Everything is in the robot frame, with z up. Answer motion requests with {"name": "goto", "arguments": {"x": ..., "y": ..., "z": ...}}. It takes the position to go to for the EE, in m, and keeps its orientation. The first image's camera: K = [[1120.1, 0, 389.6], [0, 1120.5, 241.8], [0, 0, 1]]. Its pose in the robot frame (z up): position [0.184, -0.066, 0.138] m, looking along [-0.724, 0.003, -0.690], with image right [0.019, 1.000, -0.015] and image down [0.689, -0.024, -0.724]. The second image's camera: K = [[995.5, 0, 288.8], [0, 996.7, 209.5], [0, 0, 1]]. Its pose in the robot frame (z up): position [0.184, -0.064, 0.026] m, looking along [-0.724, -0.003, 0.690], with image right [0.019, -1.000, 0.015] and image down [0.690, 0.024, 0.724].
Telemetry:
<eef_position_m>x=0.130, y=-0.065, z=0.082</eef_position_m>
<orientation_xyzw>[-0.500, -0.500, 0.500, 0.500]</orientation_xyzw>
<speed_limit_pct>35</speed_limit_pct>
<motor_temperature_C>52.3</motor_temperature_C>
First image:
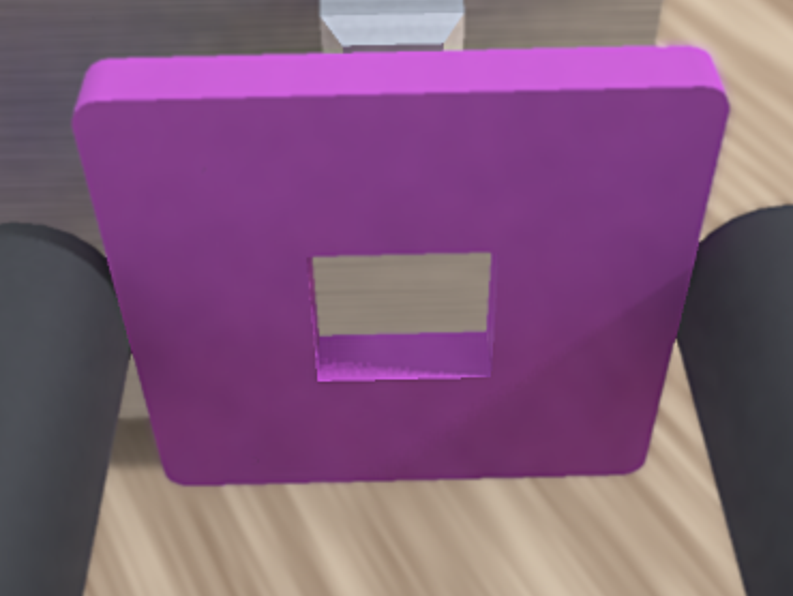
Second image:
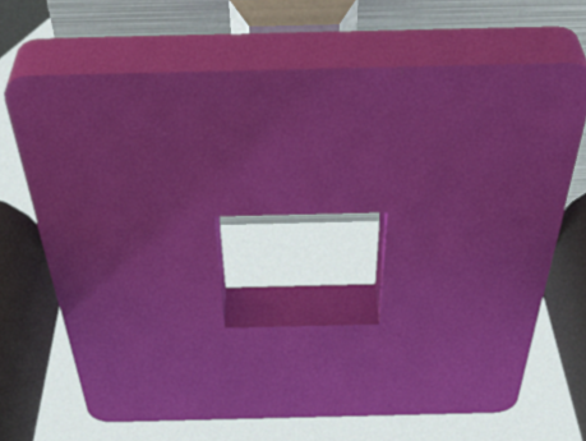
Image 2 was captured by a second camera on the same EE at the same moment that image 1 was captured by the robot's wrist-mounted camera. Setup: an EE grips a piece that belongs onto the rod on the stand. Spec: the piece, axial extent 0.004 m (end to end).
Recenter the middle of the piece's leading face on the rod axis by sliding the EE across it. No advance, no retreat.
{"name": "goto", "arguments": {"x": 0.130, "y": -0.065, "z": 0.082}}
